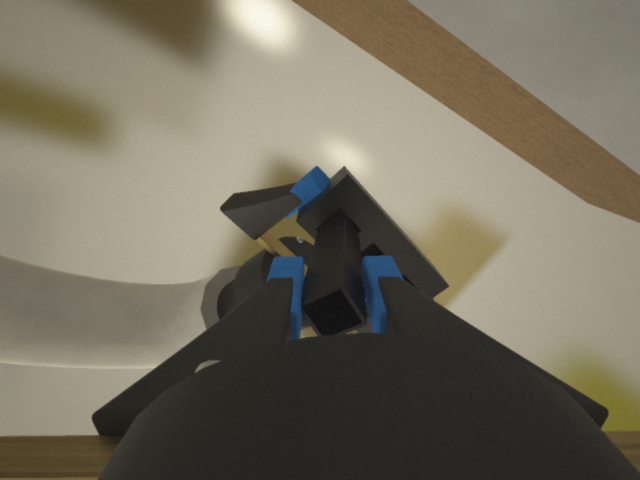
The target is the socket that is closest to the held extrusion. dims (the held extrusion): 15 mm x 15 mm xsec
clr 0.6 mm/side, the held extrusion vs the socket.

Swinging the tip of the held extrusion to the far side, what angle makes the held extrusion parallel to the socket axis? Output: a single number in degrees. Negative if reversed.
-1
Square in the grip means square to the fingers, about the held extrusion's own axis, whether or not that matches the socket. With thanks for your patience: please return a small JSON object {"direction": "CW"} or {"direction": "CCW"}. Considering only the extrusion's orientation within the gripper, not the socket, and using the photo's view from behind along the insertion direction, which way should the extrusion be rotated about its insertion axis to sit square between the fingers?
{"direction": "CW"}
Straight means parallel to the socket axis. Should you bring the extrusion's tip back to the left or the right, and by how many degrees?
The left, 5°
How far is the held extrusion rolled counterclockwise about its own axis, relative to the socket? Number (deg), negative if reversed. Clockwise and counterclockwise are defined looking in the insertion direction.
-12
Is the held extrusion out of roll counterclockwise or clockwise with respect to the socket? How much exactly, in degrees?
Clockwise, 12°
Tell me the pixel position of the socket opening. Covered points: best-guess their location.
(338, 230)
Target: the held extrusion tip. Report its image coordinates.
(339, 232)
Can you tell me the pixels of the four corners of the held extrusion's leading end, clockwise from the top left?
(317, 227), (345, 212), (360, 238), (333, 252)
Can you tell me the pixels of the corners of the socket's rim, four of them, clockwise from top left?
(315, 229), (339, 207), (361, 230), (337, 251)
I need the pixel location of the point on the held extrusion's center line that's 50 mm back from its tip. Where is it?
(334, 290)
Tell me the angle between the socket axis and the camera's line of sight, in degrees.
22°
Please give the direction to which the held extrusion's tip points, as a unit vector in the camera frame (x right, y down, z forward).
[0.09, -0.39, 0.92]
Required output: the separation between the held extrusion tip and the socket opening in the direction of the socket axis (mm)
3.6 mm
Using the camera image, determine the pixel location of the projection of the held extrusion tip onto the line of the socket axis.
(339, 232)
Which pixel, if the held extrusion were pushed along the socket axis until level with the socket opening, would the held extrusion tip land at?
(338, 230)
